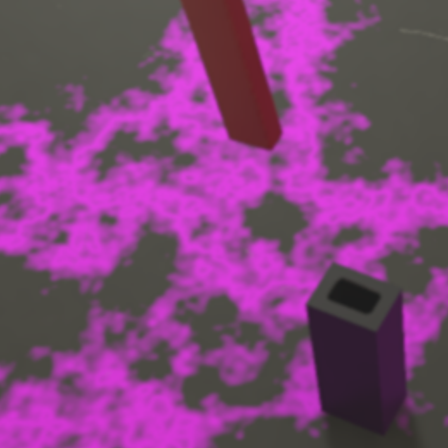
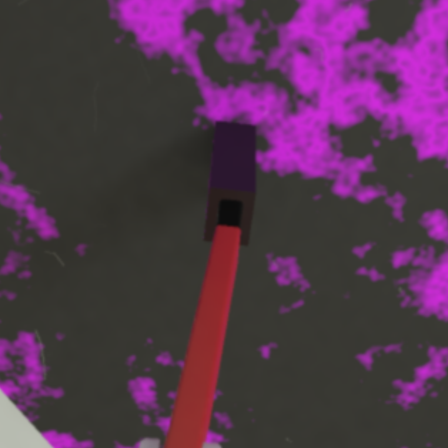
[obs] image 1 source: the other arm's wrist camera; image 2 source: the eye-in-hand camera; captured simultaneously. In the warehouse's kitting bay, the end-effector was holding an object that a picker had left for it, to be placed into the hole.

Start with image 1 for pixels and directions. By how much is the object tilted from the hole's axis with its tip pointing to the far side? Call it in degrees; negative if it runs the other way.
1

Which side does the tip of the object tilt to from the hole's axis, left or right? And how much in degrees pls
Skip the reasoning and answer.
5° right

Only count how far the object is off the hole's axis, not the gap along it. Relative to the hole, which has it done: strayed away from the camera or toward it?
away

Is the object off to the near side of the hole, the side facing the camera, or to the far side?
far

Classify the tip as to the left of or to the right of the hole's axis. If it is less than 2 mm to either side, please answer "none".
Left

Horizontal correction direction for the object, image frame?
right
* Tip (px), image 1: (255, 135)
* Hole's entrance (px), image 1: (354, 295)
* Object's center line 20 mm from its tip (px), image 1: (231, 59)
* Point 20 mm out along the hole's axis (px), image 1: (348, 236)
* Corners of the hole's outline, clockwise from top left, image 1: (339, 276), (382, 293), (369, 314), (325, 297)
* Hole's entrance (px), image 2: (229, 217)
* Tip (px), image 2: (226, 246)
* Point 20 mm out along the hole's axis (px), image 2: (227, 257)
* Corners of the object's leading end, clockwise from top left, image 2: (216, 225), (240, 228), (236, 267), (212, 264)
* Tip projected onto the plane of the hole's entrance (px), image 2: (231, 158)
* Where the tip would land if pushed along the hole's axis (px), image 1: (278, 272)
